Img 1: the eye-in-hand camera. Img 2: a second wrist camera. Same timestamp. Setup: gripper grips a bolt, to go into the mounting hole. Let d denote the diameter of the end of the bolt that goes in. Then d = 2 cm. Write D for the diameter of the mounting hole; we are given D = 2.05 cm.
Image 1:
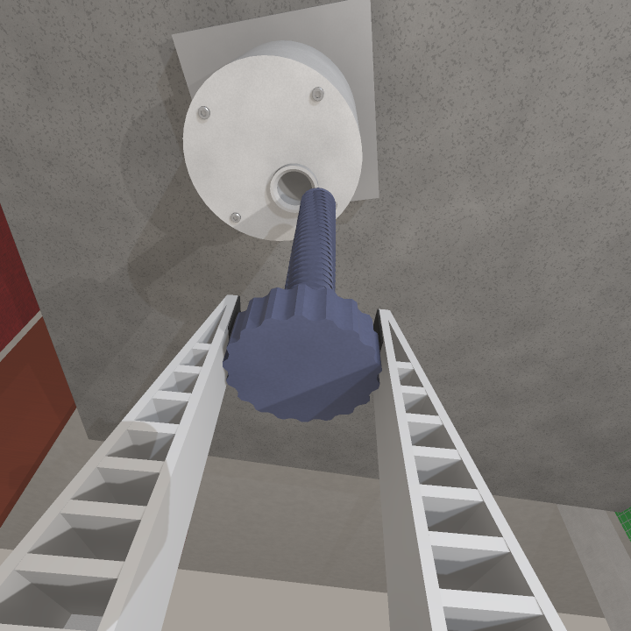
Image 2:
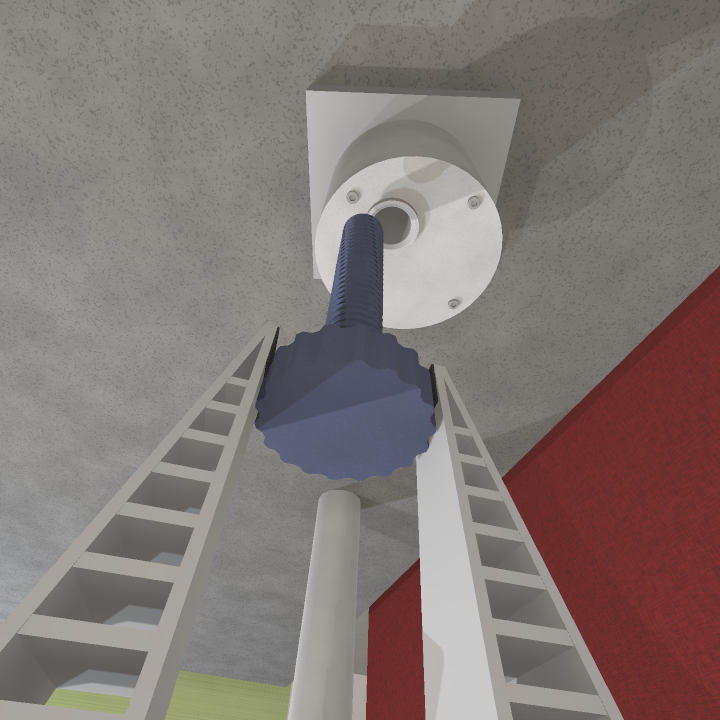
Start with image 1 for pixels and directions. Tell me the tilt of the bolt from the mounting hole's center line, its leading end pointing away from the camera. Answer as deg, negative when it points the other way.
0
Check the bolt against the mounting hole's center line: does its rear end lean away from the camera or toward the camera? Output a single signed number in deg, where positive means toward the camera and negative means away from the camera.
0
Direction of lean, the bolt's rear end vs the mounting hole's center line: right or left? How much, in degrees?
0 deg
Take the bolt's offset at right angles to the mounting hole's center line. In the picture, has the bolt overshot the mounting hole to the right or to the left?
It has overshot to the right.
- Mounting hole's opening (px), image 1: x=294, y=190
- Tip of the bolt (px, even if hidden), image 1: x=318, y=204
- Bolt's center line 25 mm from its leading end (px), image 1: x=316, y=225
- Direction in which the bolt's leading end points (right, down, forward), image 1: [0.05, -0.64, 0.77]
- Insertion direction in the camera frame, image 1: [0.05, -0.64, 0.77]
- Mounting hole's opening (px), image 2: x=391, y=227
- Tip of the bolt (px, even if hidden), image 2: x=363, y=232
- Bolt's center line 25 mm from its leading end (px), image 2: x=360, y=256
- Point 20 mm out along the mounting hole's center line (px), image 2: x=391, y=244
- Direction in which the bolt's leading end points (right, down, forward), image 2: [0.05, -0.64, 0.77]
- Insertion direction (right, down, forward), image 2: [0.05, -0.64, 0.77]
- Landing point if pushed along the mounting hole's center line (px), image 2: x=364, y=219
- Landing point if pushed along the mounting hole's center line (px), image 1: x=319, y=193
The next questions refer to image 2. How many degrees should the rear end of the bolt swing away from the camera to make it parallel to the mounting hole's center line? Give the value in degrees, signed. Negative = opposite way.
0
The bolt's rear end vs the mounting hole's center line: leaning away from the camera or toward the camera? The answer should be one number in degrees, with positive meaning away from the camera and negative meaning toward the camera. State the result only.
0
